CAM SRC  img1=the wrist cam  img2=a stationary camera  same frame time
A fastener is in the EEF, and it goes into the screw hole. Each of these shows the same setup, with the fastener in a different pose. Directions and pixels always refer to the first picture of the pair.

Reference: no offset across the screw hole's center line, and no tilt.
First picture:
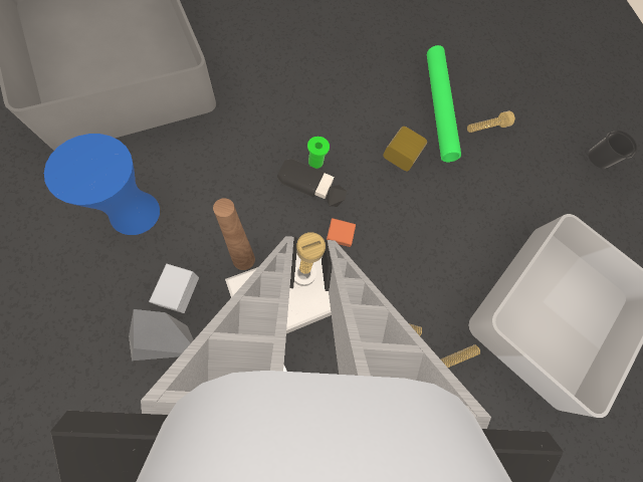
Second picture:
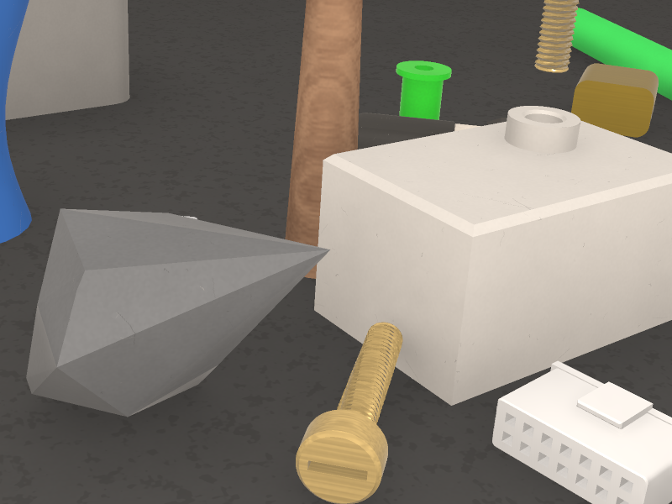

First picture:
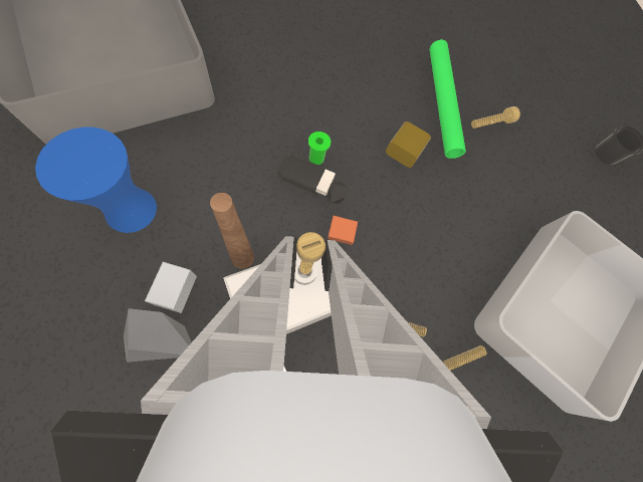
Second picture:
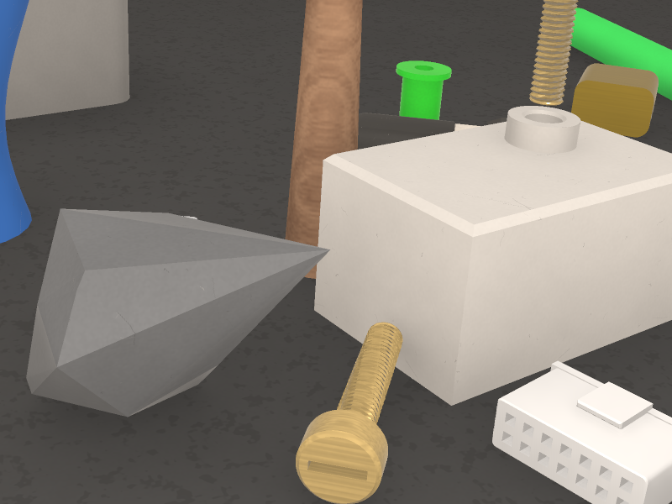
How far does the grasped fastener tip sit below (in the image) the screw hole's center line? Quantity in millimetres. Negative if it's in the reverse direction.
-0.4
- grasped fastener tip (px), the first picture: (305, 268)
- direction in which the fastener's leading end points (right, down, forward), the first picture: [-0.11, 0.33, 0.94]
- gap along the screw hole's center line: 3.6 mm

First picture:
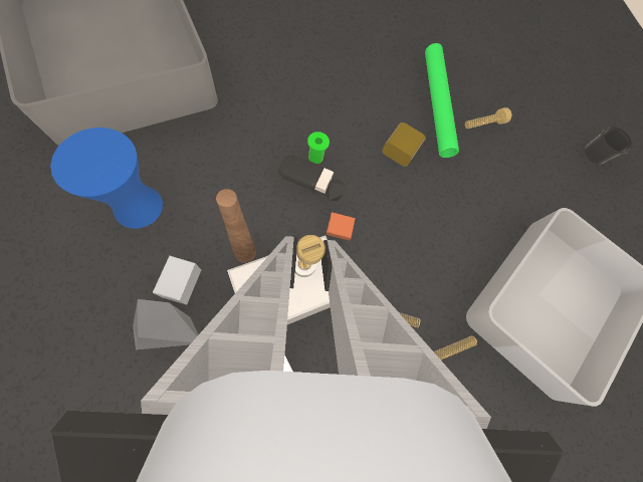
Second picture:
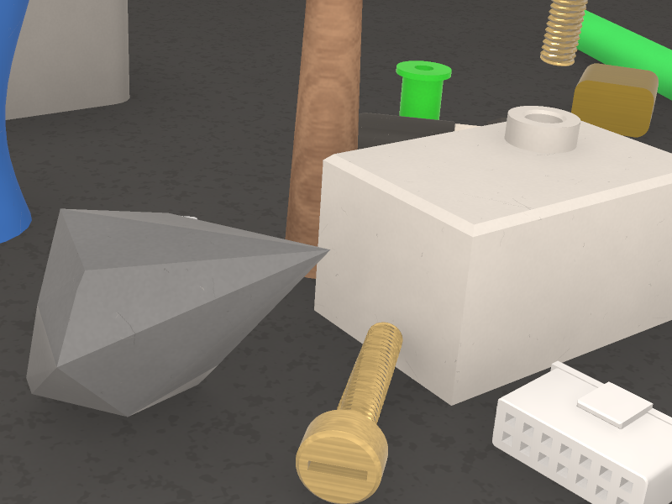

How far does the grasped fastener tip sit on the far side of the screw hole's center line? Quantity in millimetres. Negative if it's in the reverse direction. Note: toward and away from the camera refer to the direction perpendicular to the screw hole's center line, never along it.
-3.8
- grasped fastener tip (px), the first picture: (304, 263)
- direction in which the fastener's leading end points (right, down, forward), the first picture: [-0.12, 0.22, 0.97]
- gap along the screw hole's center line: 14.4 mm

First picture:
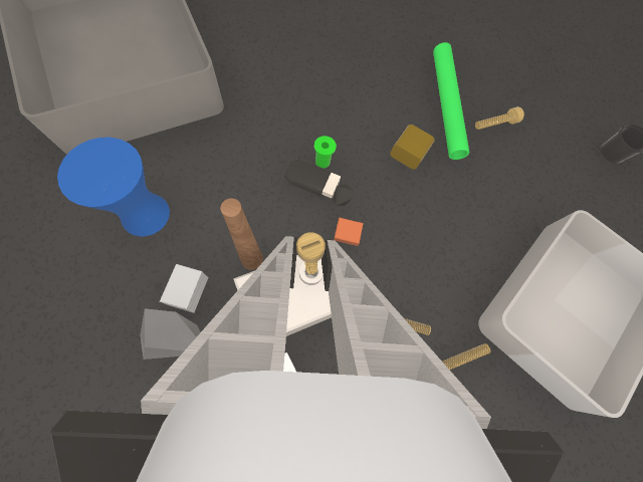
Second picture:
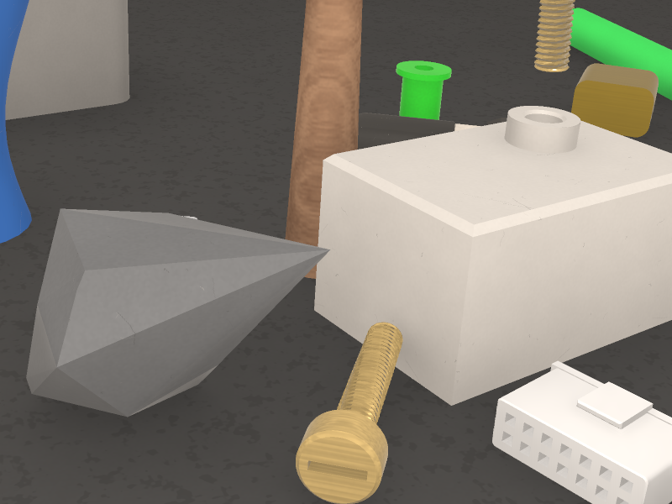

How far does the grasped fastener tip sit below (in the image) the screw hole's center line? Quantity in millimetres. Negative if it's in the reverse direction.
1.2
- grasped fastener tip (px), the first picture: (311, 268)
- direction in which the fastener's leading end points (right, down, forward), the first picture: [-0.02, 0.33, 0.94]
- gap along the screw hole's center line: 12.0 mm

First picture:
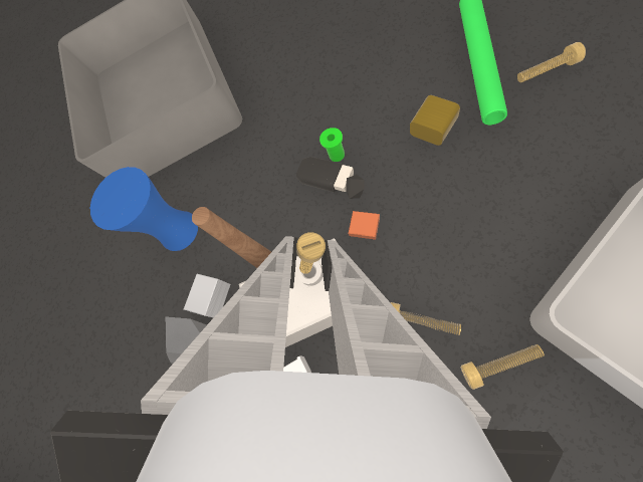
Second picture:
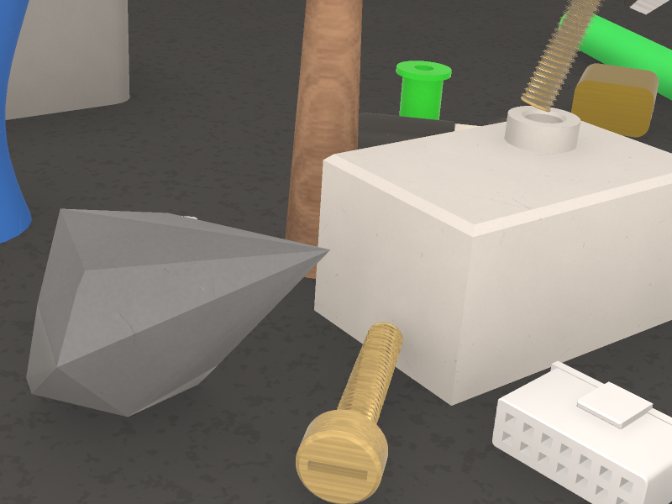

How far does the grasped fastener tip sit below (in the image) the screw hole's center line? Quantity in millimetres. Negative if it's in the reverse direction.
-1.7
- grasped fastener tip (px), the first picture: (305, 268)
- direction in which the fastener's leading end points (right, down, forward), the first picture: [-0.11, 0.32, 0.94]
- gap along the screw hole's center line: 2.2 mm

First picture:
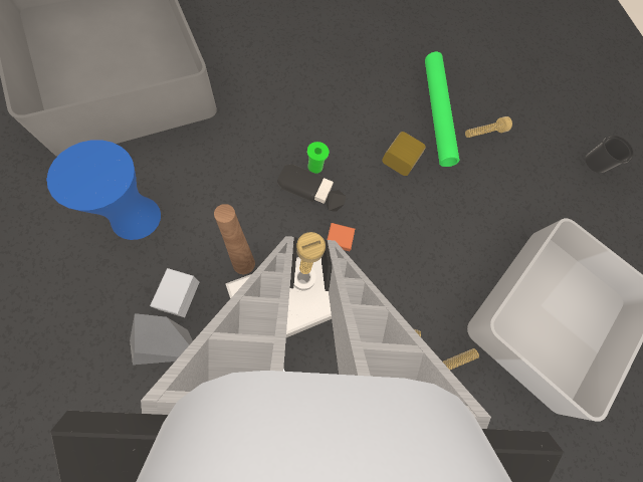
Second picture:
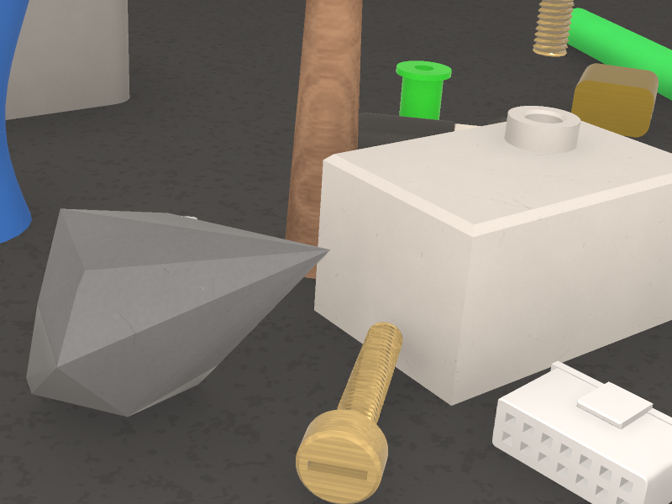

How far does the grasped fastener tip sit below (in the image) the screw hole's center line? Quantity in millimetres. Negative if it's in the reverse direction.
-2.0
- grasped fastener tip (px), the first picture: (305, 268)
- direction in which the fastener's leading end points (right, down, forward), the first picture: [-0.11, 0.33, 0.94]
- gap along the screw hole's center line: 14.7 mm
